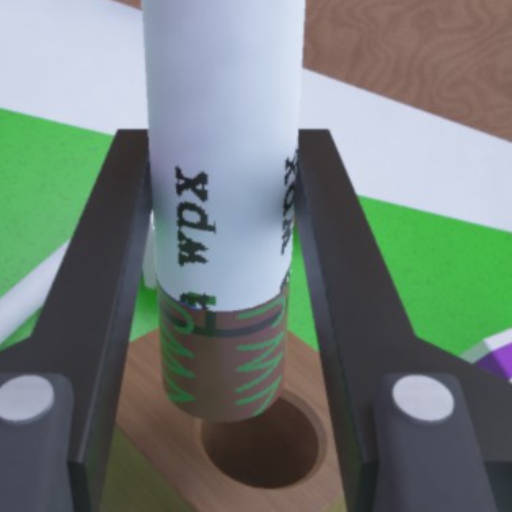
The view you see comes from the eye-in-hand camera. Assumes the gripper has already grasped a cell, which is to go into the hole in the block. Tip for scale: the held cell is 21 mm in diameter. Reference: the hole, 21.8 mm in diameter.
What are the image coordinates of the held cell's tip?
(223, 374)

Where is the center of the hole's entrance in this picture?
(260, 430)

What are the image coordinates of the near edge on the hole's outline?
(252, 481)

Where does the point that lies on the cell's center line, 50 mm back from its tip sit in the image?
(223, 105)

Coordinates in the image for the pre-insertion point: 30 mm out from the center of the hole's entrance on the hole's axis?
(289, 299)

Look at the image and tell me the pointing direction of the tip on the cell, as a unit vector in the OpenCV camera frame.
[0.00, 0.89, 0.45]

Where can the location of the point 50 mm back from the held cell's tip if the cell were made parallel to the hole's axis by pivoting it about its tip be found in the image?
(269, 107)

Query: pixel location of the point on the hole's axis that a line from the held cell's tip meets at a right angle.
(272, 375)

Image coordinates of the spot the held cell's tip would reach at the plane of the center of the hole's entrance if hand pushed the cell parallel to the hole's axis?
(213, 430)

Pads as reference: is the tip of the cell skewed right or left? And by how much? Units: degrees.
0°

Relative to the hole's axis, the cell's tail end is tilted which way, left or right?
left

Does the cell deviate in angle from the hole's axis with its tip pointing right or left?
right

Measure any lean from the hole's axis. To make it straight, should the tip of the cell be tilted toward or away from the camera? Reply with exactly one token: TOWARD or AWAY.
TOWARD

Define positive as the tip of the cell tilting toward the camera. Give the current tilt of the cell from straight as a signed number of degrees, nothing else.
-2

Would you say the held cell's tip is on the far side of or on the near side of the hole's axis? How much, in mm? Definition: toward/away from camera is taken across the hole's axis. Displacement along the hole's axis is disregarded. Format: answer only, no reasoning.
near side, 2.4 mm
